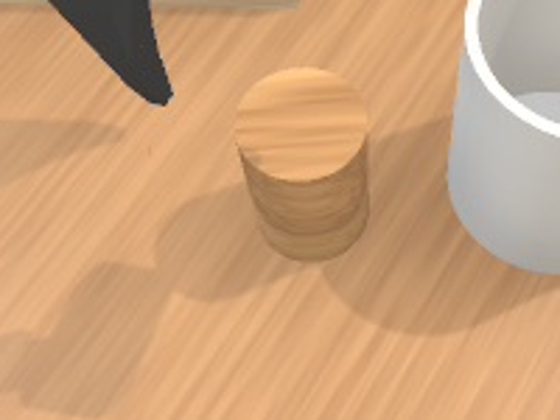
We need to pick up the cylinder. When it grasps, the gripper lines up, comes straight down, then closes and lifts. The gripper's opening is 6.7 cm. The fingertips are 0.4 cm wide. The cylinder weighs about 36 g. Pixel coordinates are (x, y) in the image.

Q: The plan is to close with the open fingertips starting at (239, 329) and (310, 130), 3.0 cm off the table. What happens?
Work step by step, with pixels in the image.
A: Way in: a finger hits the cylinder at (300, 82).
Answer: A finger hits the cylinder on the way in.
